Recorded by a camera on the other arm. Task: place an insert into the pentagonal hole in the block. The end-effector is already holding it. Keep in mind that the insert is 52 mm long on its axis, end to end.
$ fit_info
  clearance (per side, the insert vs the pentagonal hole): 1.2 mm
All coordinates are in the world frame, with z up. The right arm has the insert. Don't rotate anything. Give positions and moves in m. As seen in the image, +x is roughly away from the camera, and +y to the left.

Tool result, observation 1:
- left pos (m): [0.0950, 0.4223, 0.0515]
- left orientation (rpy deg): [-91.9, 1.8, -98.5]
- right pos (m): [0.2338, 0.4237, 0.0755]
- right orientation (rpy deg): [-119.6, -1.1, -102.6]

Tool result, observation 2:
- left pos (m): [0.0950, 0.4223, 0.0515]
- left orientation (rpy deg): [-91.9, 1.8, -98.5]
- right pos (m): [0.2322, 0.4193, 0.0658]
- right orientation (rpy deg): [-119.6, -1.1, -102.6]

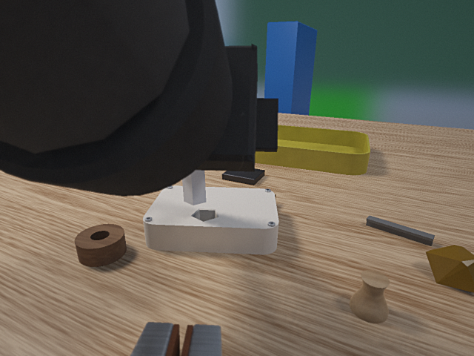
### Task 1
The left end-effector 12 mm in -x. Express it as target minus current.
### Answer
[-0.0120, 0.0000, 0.0000]

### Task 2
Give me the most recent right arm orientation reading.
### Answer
[-119.6, -1.1, -102.6]
